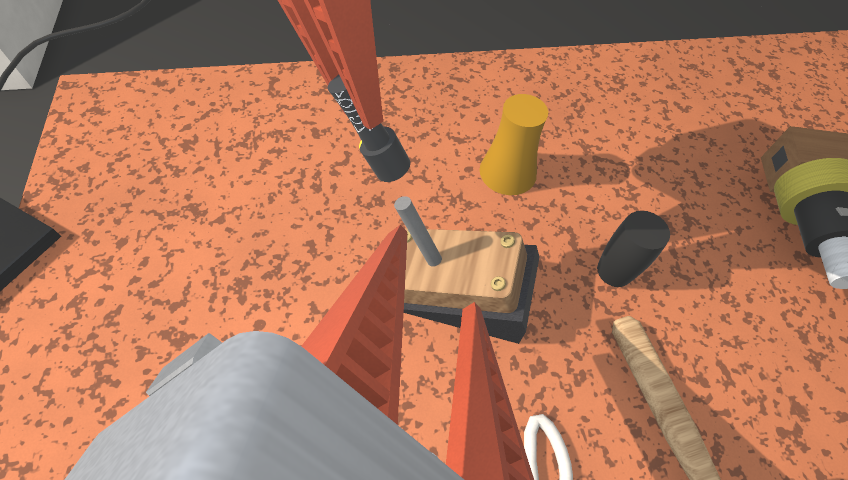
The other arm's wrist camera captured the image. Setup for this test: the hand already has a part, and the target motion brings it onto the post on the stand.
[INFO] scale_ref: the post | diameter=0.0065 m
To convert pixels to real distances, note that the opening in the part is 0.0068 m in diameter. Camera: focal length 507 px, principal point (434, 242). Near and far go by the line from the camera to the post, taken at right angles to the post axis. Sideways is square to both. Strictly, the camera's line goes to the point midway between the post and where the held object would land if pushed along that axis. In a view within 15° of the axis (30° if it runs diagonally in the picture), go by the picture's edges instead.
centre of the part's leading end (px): (393, 168)
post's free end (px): (402, 203)
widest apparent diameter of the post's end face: 18 px
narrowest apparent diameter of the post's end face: 12 px
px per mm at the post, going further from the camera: 1.9
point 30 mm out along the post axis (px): (369, 144)
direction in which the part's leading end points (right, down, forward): [0.33, 0.54, 0.77]
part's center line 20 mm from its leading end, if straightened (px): (370, 125)
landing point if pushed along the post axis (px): (408, 195)
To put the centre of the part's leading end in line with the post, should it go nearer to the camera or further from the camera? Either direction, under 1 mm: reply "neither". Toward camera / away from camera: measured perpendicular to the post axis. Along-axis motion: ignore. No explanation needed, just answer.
nearer
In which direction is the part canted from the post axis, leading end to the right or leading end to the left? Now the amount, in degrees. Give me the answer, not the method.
2° right
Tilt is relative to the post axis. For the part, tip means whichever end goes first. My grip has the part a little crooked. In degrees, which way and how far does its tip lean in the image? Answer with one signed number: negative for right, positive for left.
-2°
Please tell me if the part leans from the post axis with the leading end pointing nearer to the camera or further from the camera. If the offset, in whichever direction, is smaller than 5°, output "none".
none
